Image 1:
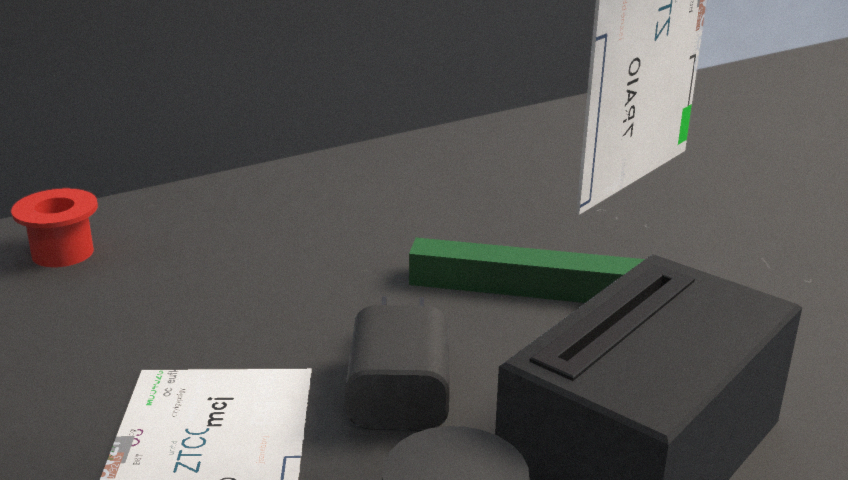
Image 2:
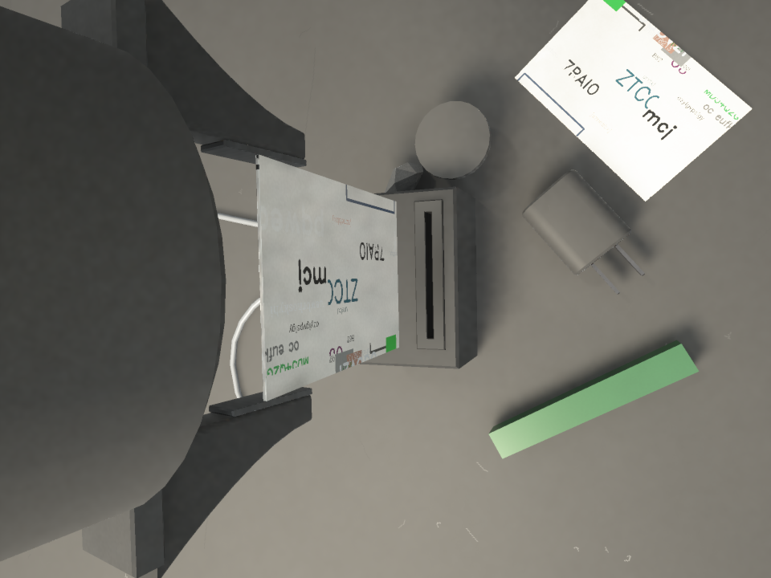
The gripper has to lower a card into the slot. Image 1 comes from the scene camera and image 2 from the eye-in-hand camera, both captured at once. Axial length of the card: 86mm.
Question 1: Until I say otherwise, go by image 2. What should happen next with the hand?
It's lined up and straight, so slide it straight in.
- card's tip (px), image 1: (634, 180)
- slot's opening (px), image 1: (618, 314)
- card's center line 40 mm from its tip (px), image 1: (653, 25)
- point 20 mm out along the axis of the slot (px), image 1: (625, 249)
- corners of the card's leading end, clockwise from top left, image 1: (579, 212), (679, 152), (682, 152), (582, 213)
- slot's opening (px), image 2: (429, 275)
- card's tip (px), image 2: (396, 274)
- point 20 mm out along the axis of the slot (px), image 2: (414, 275)
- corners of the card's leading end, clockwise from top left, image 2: (394, 205), (396, 205), (399, 343), (397, 343)
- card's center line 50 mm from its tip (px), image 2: (335, 276)
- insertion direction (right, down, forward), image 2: [0.37, -0.04, 0.93]
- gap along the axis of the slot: 40 mm
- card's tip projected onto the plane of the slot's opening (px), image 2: (428, 274)
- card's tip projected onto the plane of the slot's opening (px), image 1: (618, 315)

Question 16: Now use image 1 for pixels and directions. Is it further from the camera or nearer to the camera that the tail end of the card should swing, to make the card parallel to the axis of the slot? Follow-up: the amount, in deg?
0 degrees
